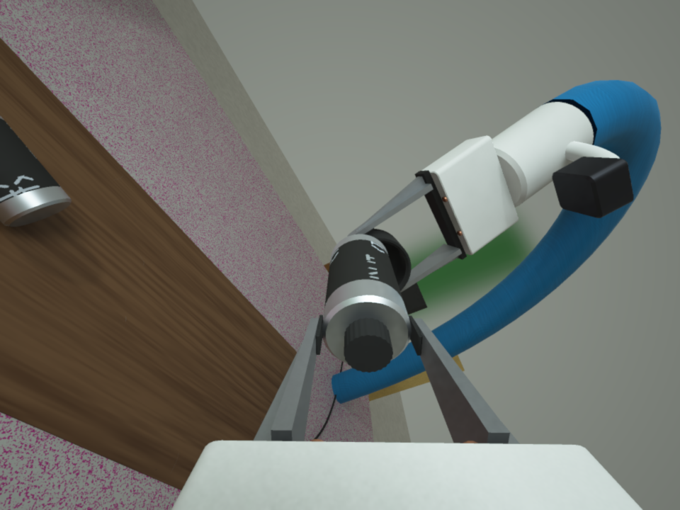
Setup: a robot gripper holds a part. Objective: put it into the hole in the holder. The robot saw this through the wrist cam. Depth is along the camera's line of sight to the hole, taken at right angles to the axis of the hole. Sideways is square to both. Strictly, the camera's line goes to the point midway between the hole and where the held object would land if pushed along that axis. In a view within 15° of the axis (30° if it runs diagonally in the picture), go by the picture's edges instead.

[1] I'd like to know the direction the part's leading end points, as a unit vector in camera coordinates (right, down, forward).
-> [0.02, -0.41, 0.91]
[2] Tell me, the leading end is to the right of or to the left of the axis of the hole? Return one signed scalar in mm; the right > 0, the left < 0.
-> -9.3
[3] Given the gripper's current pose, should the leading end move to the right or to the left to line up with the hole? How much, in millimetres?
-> 9.3 mm right
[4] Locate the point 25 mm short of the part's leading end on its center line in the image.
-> (360, 276)
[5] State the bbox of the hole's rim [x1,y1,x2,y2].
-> [347, 242, 406, 297]
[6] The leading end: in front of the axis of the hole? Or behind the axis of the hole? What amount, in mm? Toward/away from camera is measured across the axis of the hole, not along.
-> 18.9 mm in front
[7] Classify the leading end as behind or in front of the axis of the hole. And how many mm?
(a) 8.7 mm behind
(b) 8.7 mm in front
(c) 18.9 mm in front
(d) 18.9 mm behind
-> c
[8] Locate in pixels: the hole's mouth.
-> (376, 271)
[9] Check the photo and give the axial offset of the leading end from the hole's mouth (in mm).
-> 8.7
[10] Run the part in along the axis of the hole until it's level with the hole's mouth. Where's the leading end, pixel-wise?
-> (357, 256)
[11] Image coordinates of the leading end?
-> (359, 260)
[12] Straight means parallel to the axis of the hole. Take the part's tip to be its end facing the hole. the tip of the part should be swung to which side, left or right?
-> left
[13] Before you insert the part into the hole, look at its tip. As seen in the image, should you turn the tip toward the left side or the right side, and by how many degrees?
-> The left side, 6 degrees
